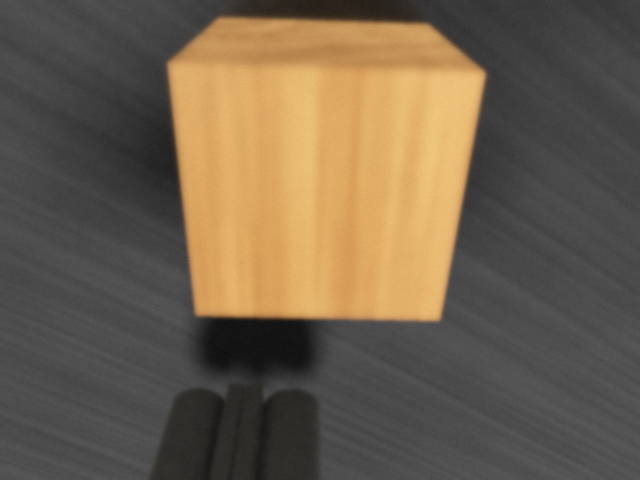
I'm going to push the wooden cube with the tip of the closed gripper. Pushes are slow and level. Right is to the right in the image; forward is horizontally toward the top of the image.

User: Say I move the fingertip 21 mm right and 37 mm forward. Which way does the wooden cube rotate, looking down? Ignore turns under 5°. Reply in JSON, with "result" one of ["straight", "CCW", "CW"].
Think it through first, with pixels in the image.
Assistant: The push goes from (248, 413) to (403, 194).
In the image, it goes mostly up.
The center of mass is at (321, 158). Projected to the push's height, it's at (321, 140).
The push's line passes right of the center of mass.
Pushing up, right of the center of mass, turns it counterclockwise.
Answer: {"result": "CCW"}
